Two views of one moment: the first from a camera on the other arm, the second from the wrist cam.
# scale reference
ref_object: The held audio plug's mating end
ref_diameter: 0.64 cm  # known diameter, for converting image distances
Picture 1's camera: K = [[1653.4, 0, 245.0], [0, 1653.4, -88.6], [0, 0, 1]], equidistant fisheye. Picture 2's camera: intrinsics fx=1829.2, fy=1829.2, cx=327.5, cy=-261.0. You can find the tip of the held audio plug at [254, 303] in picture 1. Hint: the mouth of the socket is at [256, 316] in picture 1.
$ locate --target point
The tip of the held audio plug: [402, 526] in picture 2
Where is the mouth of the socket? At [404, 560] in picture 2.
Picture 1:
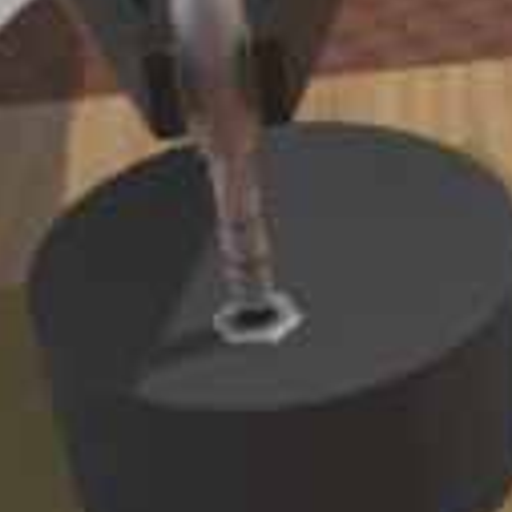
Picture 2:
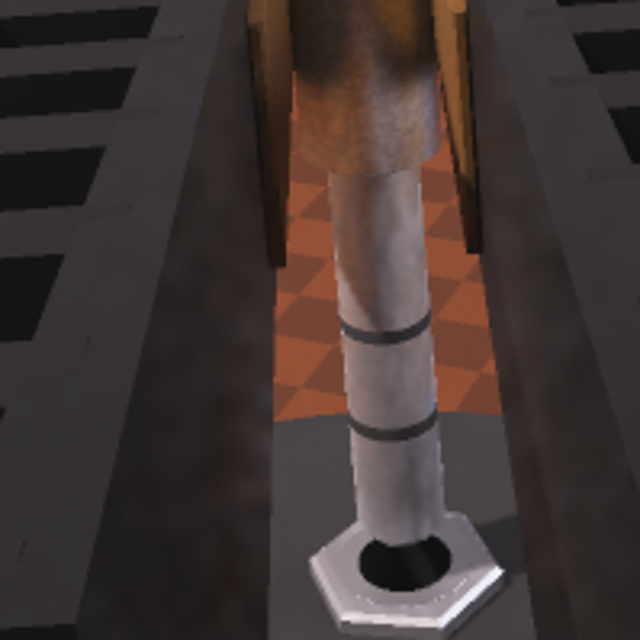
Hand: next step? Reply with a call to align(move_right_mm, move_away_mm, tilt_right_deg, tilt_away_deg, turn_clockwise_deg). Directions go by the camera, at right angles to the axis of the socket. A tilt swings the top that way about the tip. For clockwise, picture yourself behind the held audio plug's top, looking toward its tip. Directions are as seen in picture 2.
align(0.0, -0.2, 0, 0, 0)
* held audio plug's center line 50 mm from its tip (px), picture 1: [209, 25]
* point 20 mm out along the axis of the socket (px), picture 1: [239, 212]
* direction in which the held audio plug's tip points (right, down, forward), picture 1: [0.13, 0.92, 0.38]
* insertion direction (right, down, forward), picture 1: [0.13, 0.92, 0.38]
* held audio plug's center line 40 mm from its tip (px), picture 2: [360, 7]
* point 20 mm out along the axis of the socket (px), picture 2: [385, 311]
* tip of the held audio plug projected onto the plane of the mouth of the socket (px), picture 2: [404, 558]
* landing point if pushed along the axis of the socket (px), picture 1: [256, 316]
